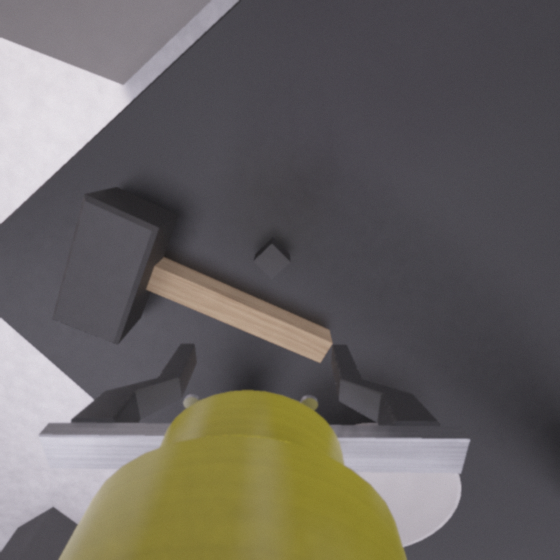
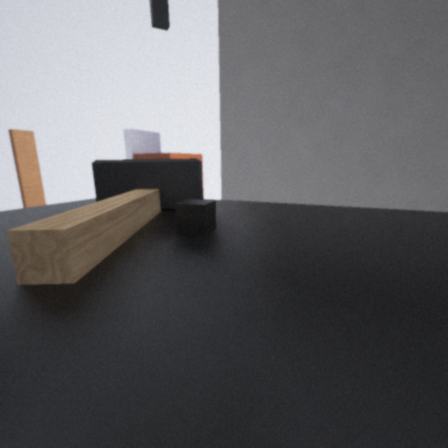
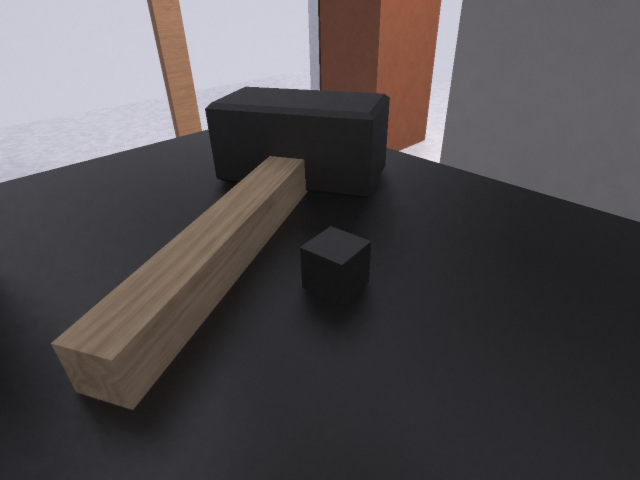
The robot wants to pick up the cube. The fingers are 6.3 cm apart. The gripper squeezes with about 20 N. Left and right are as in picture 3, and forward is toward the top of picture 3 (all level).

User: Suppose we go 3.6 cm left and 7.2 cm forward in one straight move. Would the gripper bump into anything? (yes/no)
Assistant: no
